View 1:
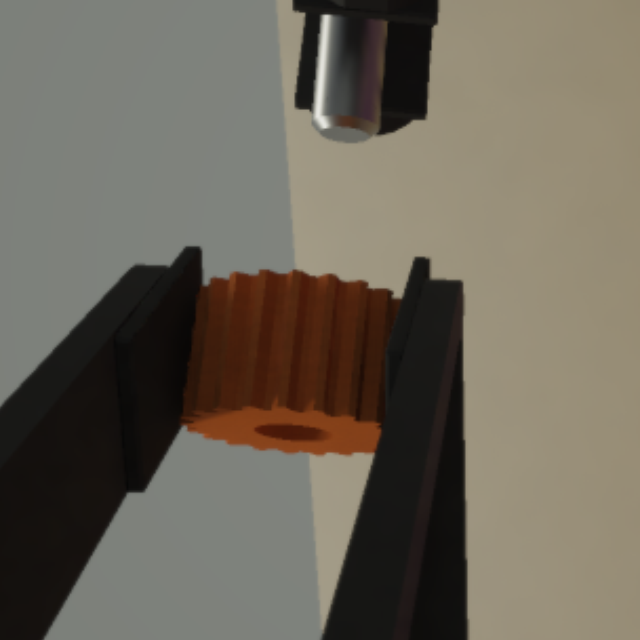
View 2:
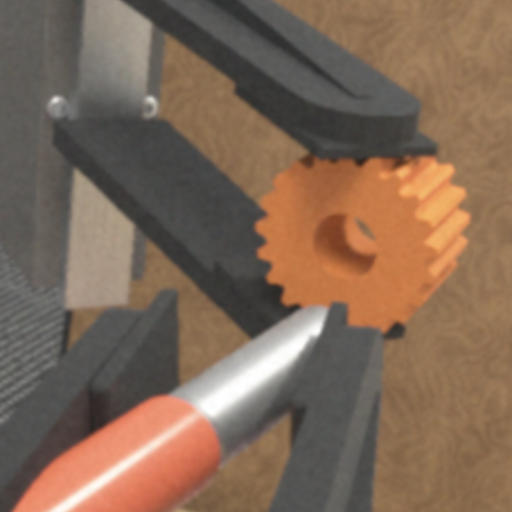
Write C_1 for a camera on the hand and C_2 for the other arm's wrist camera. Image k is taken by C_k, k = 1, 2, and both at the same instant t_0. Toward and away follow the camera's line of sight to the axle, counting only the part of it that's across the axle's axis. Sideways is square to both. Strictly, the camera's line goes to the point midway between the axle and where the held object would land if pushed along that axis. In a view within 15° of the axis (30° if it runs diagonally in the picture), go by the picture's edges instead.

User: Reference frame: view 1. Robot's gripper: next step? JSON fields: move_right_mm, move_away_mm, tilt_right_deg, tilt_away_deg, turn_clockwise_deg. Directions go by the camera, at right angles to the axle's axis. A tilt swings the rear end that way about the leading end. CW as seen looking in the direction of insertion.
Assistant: {"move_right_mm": 3.3, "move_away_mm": 12.7, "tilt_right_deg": 1, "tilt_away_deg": 7, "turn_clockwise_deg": 0}
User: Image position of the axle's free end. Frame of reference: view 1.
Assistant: (344, 135)
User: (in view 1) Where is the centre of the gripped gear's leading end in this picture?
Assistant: (308, 305)
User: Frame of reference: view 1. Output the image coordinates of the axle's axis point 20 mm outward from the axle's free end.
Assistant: (334, 255)
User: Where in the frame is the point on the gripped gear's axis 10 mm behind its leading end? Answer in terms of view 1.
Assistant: (300, 371)
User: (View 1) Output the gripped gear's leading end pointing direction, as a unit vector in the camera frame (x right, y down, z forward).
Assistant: [0.05, -0.94, 0.33]
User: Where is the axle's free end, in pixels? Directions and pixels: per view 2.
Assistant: (326, 339)
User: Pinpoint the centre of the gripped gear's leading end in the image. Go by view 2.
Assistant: (344, 246)
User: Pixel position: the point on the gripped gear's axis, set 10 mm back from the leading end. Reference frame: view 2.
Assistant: (365, 228)
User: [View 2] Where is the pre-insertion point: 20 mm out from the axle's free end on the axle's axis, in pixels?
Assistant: (386, 296)
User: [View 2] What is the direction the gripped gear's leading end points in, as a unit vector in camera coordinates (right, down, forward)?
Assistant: [-0.27, 0.36, -0.89]
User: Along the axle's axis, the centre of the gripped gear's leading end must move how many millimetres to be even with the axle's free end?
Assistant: 30.7 mm
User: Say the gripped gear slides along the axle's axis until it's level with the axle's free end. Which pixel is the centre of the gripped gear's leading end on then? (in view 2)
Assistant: (248, 304)
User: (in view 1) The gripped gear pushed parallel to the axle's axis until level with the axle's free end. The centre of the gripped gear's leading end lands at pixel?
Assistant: (325, 107)
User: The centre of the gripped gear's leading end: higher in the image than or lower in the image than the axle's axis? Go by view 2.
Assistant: higher
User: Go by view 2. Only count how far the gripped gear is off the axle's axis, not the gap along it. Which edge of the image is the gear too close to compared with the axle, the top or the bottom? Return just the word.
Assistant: top
